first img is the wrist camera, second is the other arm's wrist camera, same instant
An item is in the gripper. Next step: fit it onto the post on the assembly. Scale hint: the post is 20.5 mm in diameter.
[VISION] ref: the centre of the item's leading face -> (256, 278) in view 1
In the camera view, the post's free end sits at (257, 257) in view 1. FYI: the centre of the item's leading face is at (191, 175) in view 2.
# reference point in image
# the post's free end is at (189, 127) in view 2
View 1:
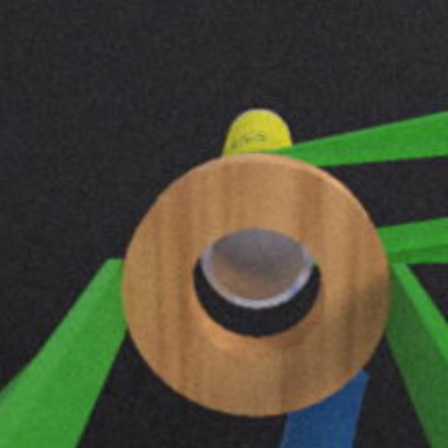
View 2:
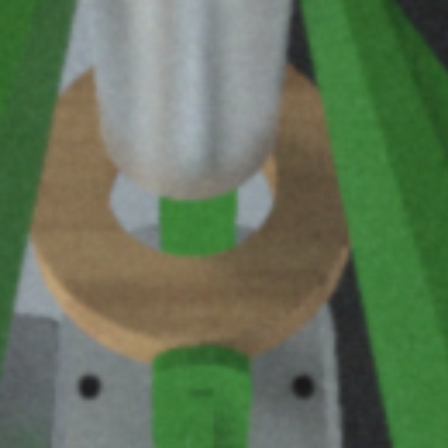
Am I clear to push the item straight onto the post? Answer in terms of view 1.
Yes. It's lined up and straight, so guide it straight on.
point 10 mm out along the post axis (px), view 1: (257, 273)
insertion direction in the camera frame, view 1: [-0.01, -0.29, 0.96]
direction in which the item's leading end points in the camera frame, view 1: [0.00, -0.29, 0.96]
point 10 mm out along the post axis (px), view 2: (189, 168)
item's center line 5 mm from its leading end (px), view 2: (191, 194)
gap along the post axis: 12 mm
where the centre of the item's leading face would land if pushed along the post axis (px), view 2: (191, 127)
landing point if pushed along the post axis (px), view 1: (257, 258)

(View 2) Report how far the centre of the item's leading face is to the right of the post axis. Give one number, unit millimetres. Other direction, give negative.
0
